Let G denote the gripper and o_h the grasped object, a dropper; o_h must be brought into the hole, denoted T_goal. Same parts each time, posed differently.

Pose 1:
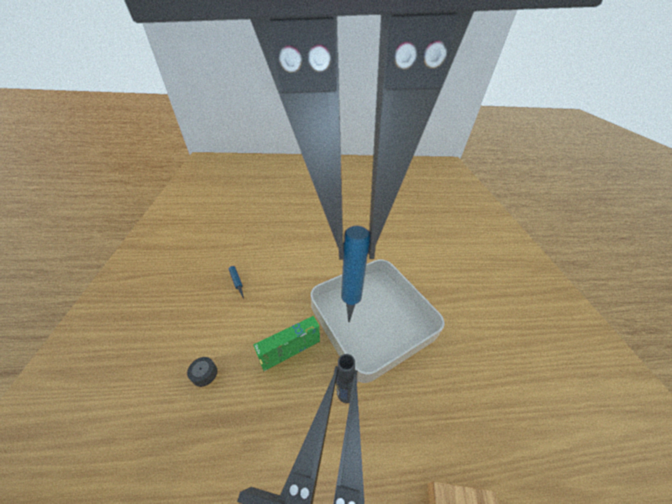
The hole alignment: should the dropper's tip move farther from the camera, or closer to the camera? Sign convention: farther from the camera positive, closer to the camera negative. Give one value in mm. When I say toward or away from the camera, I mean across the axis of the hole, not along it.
0
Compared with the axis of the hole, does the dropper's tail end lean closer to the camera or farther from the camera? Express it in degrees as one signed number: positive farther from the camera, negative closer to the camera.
2
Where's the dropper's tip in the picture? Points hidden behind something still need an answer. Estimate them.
(349, 321)
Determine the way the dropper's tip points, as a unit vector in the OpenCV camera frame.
[-0.03, 0.74, 0.67]

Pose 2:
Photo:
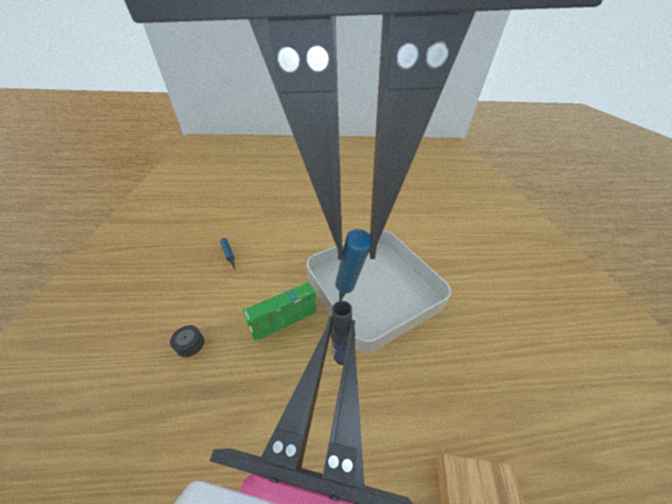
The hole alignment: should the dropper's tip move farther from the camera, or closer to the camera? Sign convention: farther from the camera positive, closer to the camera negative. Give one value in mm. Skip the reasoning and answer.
-1
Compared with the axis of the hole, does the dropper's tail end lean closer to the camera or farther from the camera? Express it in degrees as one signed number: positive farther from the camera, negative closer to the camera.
-14
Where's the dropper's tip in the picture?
(339, 301)
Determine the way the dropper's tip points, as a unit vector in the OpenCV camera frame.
[-0.13, 0.55, 0.83]

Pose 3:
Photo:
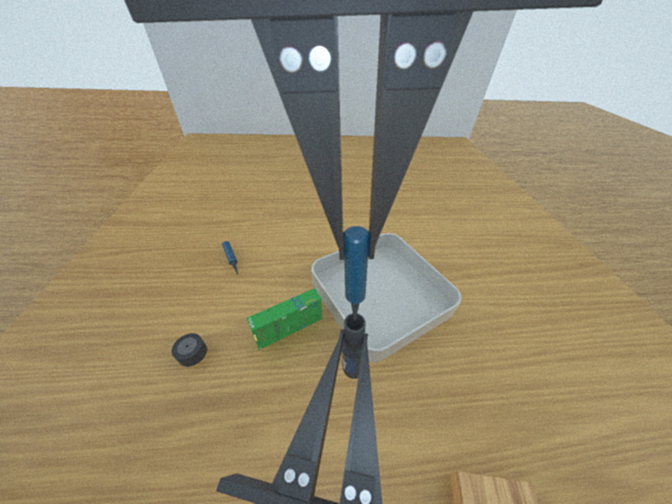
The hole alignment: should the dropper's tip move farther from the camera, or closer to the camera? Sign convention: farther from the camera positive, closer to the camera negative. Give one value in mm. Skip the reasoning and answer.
0
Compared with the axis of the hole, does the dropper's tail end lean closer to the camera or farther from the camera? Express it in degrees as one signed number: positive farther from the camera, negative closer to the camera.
0
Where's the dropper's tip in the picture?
(354, 319)
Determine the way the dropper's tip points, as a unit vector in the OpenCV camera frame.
[0.03, 0.72, 0.69]

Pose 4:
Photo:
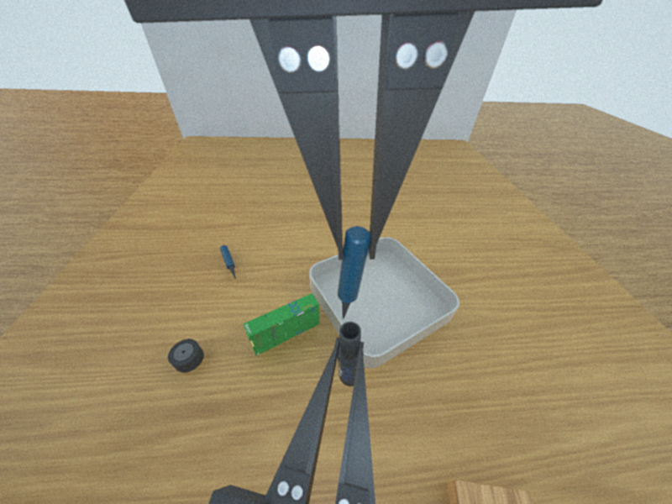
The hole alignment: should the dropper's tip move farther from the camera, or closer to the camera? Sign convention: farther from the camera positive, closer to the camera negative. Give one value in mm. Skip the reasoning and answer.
-6
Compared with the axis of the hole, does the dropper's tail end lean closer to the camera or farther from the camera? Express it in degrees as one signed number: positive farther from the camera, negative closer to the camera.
-1
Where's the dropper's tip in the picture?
(343, 318)
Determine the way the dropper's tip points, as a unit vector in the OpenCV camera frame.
[-0.09, 0.71, 0.70]

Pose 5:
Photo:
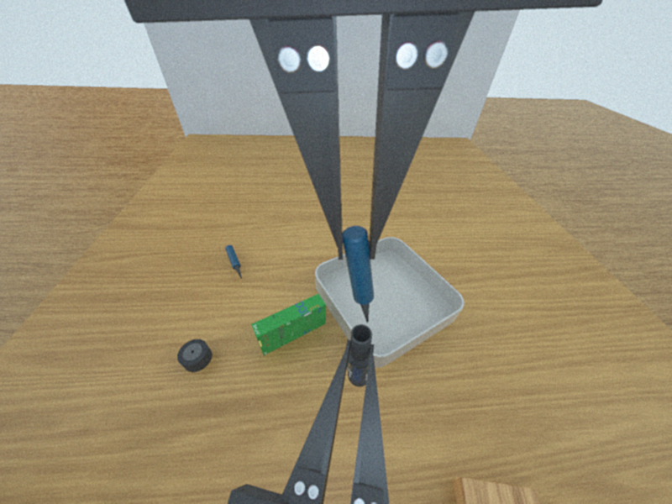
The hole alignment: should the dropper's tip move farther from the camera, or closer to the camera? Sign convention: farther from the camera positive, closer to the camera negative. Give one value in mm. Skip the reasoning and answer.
-3
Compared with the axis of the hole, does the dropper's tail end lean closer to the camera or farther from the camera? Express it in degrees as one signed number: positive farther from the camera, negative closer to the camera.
1
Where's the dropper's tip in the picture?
(367, 321)
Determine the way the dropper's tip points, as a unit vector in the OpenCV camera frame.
[0.15, 0.74, 0.66]

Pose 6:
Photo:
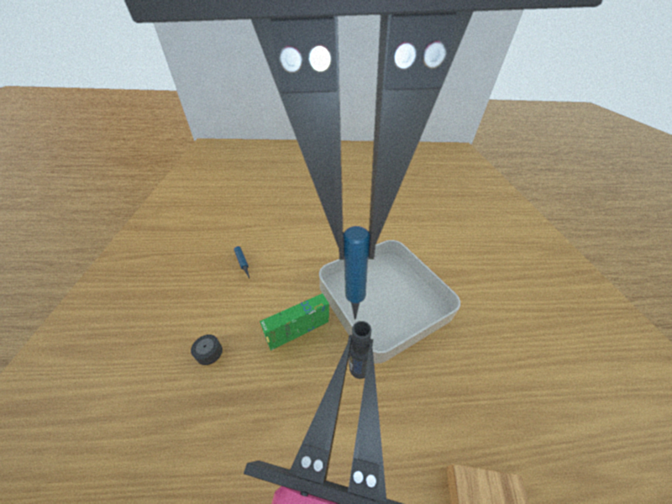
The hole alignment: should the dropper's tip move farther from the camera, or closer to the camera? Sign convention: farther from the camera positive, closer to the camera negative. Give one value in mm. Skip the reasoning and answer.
8
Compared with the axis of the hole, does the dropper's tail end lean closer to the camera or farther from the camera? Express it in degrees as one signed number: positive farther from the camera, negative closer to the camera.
0
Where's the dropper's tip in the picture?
(355, 318)
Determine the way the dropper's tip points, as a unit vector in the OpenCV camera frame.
[0.03, 0.72, 0.70]

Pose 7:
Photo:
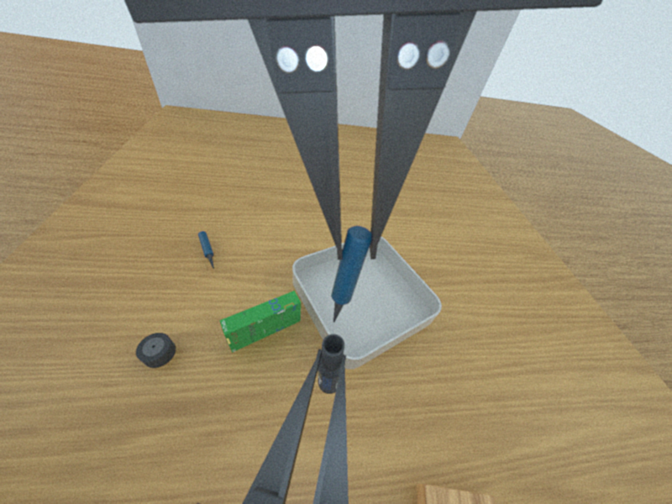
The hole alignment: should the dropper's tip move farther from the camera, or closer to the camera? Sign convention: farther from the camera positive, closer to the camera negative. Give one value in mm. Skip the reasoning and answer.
-14
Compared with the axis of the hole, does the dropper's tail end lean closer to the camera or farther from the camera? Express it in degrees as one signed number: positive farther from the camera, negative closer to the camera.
6
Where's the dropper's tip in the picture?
(334, 321)
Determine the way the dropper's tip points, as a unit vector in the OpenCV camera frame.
[-0.18, 0.74, 0.65]

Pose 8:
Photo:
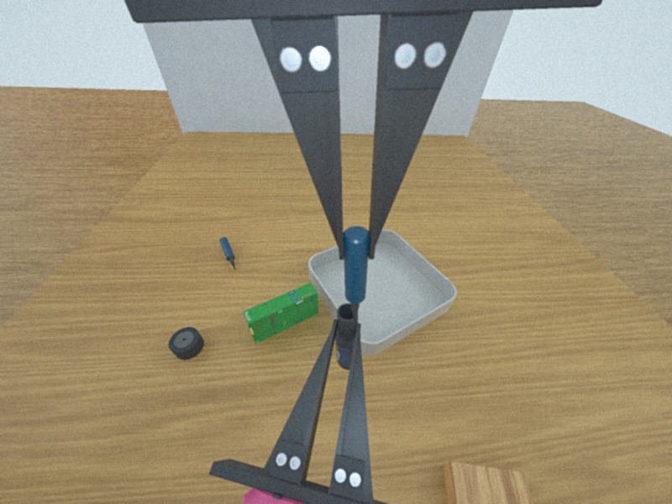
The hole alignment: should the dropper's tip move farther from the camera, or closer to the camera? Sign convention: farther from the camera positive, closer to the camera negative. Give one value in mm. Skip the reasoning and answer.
7
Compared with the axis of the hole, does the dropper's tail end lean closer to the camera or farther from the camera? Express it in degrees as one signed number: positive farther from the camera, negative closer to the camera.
0
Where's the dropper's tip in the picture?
(354, 319)
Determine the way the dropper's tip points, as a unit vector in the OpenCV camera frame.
[0.03, 0.72, 0.69]
